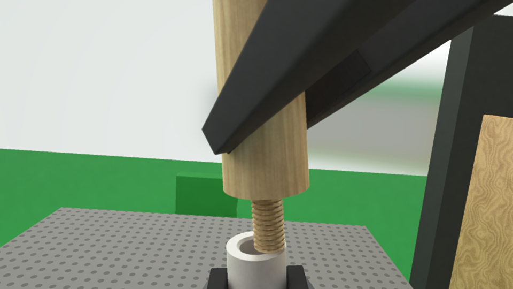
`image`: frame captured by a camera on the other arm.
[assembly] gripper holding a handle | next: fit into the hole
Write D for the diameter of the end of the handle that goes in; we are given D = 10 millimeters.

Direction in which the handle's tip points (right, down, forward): [0.06, 0.98, 0.17]
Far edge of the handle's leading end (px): (269, 239)
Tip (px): (269, 246)
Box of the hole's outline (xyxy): [239, 236, 273, 253]

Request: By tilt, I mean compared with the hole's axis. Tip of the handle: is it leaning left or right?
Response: Right.

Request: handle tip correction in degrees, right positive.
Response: -2.0

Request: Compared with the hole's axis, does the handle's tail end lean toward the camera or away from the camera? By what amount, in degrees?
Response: 1.5° away
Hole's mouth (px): (256, 244)

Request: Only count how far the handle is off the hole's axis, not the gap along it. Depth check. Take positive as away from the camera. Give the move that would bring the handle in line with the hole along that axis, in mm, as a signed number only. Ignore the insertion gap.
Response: +1.7

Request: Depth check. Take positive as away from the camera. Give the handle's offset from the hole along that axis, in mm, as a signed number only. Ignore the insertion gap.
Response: -1.7
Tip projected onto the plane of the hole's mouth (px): (269, 247)
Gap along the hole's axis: 0.3 mm
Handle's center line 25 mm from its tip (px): (265, 168)
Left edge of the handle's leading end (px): (254, 246)
